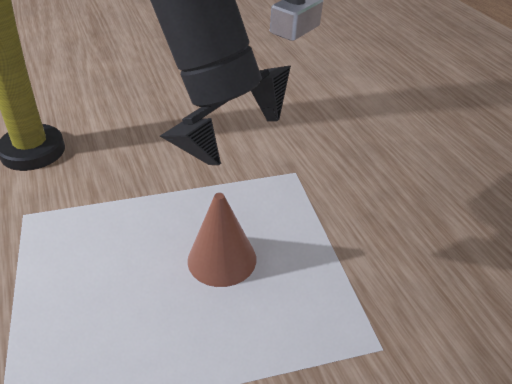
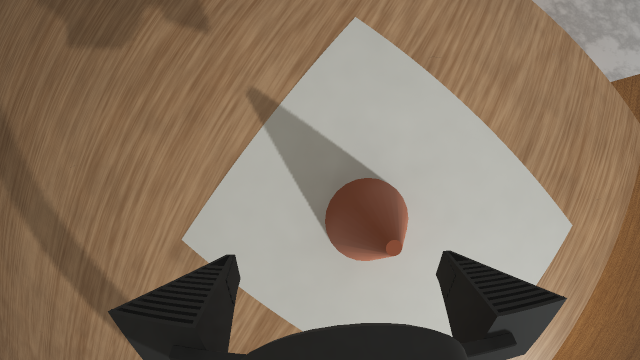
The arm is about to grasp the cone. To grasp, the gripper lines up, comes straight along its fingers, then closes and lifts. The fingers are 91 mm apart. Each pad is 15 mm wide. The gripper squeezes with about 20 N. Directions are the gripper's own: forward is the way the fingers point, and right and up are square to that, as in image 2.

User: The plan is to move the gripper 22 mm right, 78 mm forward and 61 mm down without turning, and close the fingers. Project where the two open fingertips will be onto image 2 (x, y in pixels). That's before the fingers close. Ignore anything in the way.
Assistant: (300, 255) and (415, 251)

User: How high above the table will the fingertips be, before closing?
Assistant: 55 mm

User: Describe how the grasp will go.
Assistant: It slips out as the fingers close.
